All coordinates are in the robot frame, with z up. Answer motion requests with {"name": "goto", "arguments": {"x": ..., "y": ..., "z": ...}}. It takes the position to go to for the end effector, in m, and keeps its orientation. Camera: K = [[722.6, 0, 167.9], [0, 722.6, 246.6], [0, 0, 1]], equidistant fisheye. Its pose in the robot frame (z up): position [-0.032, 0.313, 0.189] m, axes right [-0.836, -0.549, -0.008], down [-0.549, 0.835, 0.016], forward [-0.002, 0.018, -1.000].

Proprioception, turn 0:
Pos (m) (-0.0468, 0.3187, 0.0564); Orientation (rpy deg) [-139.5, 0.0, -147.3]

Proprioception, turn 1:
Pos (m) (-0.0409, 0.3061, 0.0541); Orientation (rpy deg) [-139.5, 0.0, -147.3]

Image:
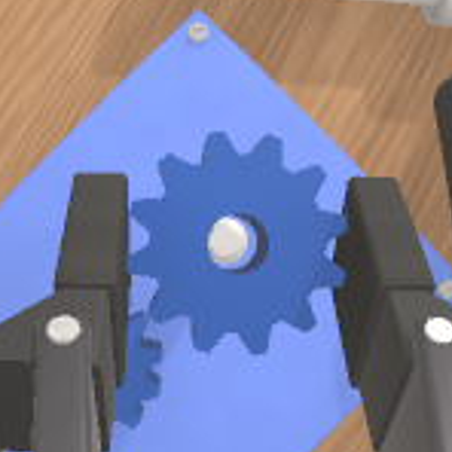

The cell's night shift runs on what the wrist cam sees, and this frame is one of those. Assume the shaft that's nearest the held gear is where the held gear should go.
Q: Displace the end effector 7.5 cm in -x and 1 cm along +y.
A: {"name": "goto", "arguments": {"x": -0.1159, "y": 0.3161, "z": 0.0541}}
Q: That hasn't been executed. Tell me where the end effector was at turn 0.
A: (-0.0468, 0.3187, 0.0564)
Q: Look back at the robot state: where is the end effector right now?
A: (-0.0409, 0.3061, 0.0541)
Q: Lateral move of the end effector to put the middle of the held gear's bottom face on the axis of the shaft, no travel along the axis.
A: {"name": "goto", "arguments": {"x": -0.0408, "y": 0.3060, "z": 0.0541}}
